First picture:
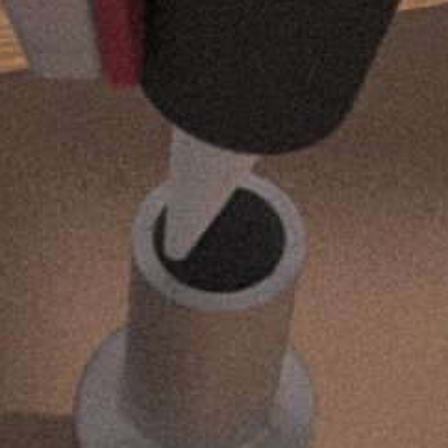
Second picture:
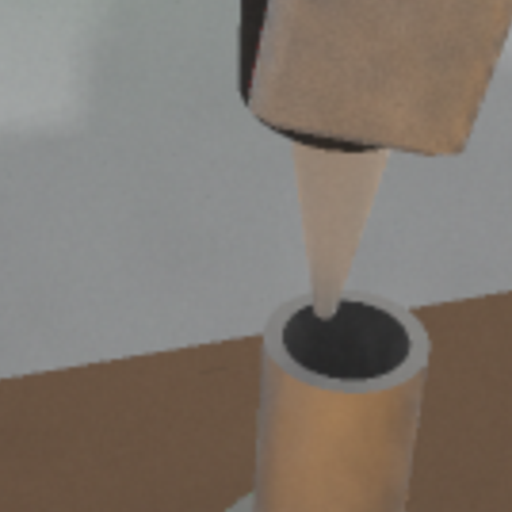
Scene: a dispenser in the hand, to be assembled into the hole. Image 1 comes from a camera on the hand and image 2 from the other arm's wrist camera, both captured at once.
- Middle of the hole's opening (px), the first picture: (219, 237)
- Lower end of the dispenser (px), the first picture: (176, 249)
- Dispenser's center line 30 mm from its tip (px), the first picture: (252, 43)
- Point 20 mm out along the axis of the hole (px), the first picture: (237, 100)
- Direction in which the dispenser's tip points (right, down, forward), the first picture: [-0.34, 0.61, 0.71]
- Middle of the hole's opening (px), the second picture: (345, 338)
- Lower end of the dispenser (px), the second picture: (324, 311)
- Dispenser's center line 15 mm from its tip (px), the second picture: (335, 196)
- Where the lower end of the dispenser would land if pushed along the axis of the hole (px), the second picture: (324, 313)
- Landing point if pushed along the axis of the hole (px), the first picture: (175, 251)
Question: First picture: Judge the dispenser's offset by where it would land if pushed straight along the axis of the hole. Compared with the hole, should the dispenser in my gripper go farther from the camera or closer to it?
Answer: It should go farther from the camera.
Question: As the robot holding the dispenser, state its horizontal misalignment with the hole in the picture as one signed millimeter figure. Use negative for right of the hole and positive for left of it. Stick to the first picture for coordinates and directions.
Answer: +4 mm
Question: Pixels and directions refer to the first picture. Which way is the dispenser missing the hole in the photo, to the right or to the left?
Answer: It's missing it to the left.
